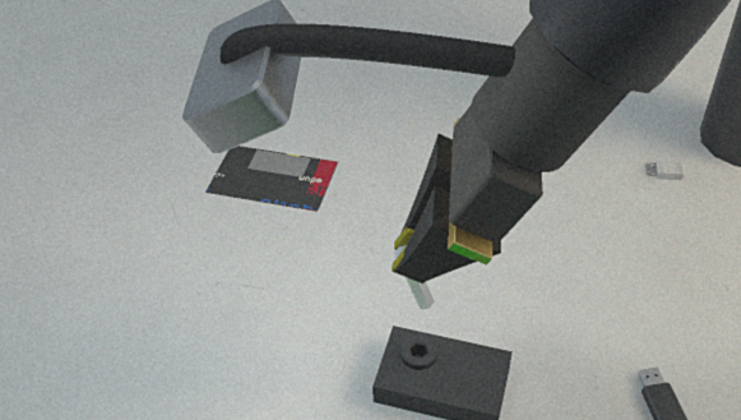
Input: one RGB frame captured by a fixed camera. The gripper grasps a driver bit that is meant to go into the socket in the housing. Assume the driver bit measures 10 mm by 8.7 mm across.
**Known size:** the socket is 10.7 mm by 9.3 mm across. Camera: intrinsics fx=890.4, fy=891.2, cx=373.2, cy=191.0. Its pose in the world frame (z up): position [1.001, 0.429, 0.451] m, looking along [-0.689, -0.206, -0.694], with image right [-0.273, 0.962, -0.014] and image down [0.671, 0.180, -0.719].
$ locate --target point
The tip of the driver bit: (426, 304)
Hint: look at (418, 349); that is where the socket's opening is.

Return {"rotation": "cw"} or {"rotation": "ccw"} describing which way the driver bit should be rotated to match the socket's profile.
{"rotation": "cw"}

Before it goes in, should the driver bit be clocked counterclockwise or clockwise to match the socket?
clockwise

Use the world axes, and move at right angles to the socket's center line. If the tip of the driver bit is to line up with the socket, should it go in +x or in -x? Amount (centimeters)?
0.00 cm

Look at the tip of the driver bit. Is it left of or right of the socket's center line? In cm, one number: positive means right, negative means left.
0.33

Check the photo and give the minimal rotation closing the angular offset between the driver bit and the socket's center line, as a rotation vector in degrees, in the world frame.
[-21, 3, 0]

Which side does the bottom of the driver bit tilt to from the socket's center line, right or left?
Right

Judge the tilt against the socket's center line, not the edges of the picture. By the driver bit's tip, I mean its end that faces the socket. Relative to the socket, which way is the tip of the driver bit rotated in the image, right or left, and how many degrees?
Right, 20 degrees

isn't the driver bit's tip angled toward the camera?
yes

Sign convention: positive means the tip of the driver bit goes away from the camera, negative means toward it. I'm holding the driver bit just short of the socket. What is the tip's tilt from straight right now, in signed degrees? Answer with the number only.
-7

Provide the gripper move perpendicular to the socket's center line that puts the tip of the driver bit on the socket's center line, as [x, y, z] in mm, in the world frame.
[0.0, -3.4, 0.0]

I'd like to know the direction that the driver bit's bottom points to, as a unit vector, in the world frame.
[0.04, 0.36, -0.93]

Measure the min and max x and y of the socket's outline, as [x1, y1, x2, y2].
[410, 342, 427, 356]

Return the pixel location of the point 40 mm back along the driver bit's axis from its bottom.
(402, 251)

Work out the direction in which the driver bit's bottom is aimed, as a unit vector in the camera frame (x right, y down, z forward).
[0.35, 0.76, 0.54]

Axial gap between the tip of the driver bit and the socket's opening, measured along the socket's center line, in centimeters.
4.36 cm

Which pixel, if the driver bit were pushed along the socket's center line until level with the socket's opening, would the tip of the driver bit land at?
(424, 351)

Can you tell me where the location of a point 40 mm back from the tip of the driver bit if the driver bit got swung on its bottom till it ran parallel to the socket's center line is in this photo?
(428, 255)
